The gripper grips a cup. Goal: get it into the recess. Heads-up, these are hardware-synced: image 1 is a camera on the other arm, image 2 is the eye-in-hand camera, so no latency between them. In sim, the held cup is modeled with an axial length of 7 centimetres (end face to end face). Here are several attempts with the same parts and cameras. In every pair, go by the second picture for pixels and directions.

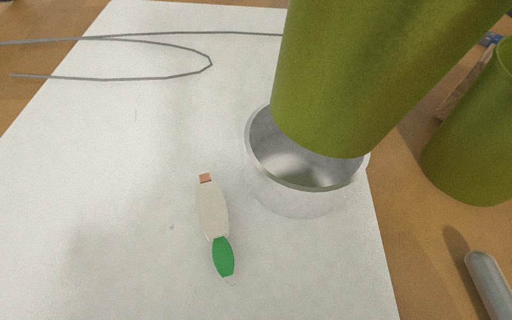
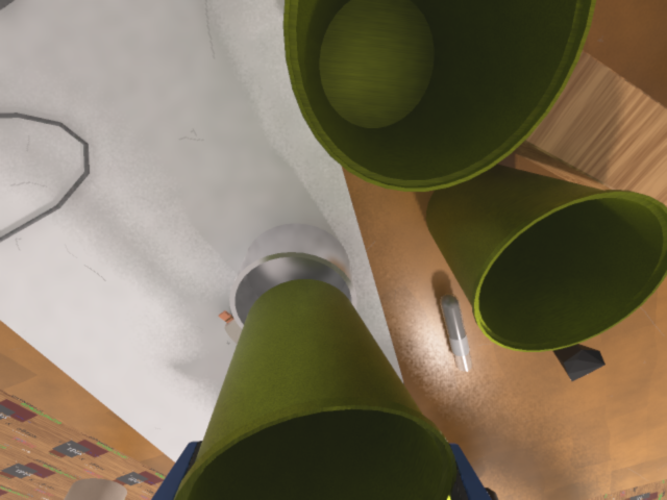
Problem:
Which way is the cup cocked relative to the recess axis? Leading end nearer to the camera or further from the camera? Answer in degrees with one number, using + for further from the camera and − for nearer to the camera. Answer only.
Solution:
9.9
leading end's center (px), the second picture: (302, 329)

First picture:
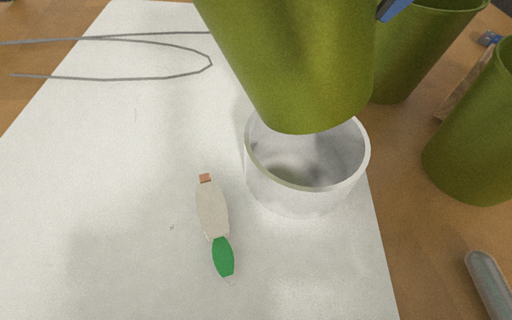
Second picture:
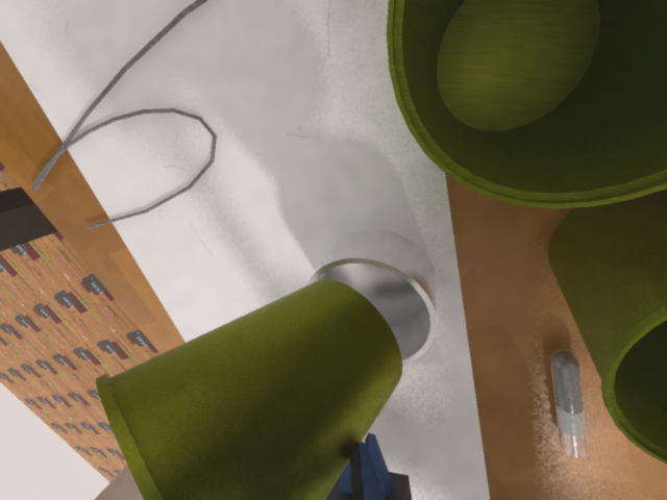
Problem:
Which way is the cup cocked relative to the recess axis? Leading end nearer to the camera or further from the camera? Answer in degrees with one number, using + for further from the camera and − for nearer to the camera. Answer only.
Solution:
-6.2
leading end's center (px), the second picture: (346, 337)

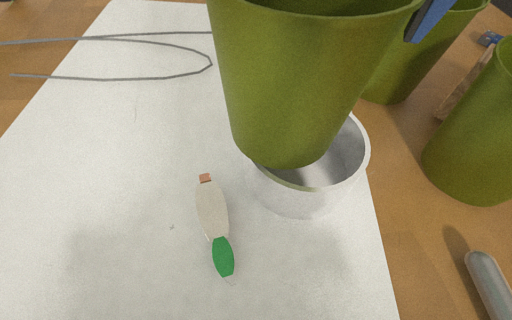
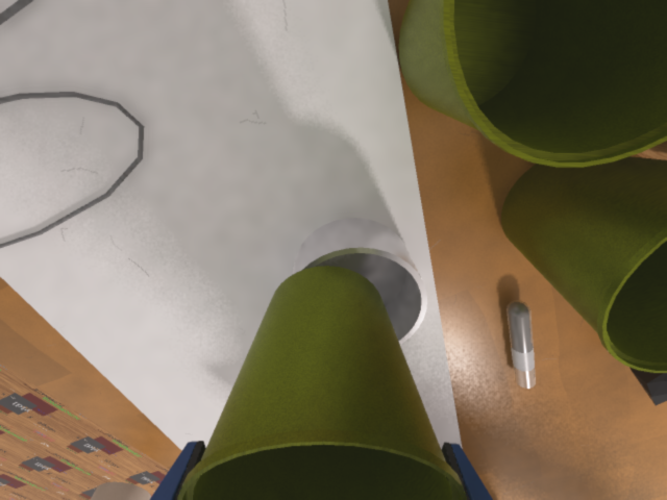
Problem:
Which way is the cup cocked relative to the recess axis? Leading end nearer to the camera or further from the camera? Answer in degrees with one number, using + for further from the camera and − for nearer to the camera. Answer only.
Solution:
-0.2
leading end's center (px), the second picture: (327, 313)
